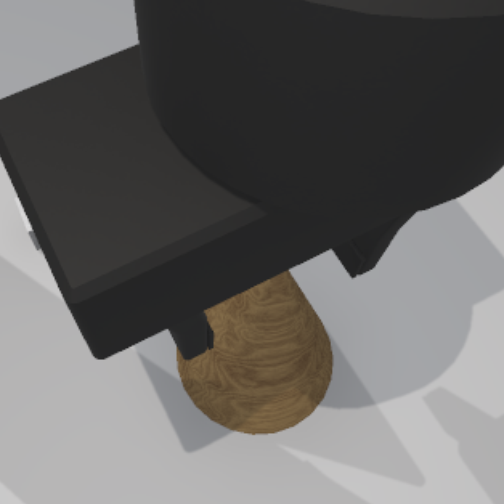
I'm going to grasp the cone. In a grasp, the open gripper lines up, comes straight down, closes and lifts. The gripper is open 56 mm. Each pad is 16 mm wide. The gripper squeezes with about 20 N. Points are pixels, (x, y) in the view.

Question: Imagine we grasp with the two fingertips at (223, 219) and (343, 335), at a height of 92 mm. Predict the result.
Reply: It's held firmly, and lifts cleanly.
